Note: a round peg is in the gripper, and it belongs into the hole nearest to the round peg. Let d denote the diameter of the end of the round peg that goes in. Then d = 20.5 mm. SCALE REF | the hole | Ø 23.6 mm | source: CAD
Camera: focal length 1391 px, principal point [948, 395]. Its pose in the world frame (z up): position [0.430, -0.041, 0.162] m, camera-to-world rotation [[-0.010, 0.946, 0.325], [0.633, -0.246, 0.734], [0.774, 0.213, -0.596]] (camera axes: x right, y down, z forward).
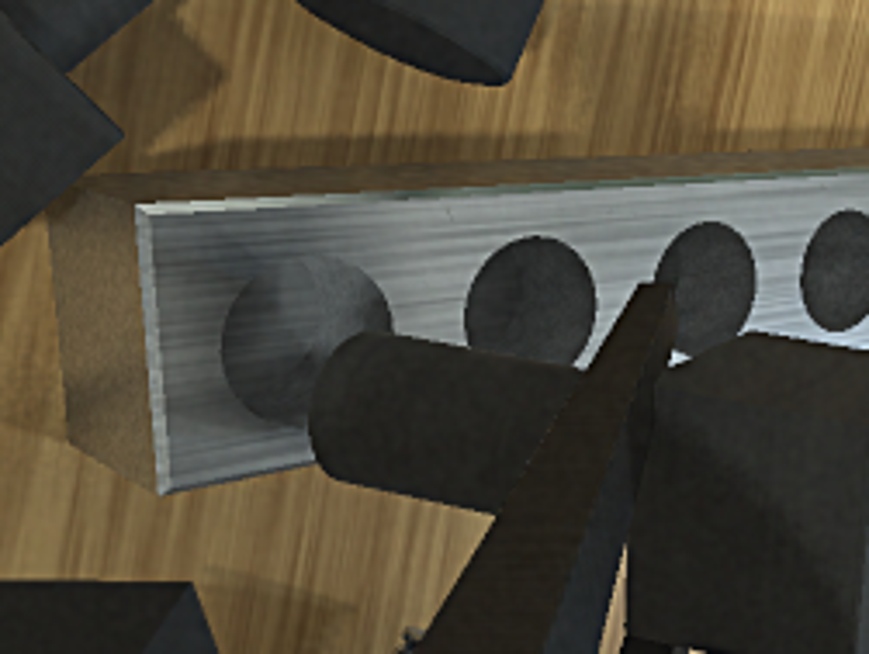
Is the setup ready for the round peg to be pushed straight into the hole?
Not yet. Tilt the round peg's tail end 9 deg down in the image and 21 deg closer to the camera, pivoting on its tip. Move the round peg 5 mm up in the image and 6 mm closer to the camera. Then push it straight in.

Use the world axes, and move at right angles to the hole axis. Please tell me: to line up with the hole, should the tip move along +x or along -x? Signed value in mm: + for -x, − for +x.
8

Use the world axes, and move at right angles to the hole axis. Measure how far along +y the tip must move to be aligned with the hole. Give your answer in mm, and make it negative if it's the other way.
-2

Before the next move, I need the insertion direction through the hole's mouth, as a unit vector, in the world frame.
[0.00, 0.00, -1.00]

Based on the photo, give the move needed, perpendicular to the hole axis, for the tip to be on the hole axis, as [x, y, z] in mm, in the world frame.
[-7.5, -1.6, 0.0]

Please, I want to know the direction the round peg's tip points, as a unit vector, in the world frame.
[-0.07, -0.38, -0.92]
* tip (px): [363, 406]
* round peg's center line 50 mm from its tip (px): [707, 476]
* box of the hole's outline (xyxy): [220, 255, 393, 428]
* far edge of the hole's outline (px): [385, 372]
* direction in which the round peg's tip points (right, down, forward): [-0.95, -0.17, 0.25]
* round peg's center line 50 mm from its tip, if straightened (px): [600, 505]
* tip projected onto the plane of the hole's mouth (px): [330, 392]
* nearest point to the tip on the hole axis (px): [344, 355]
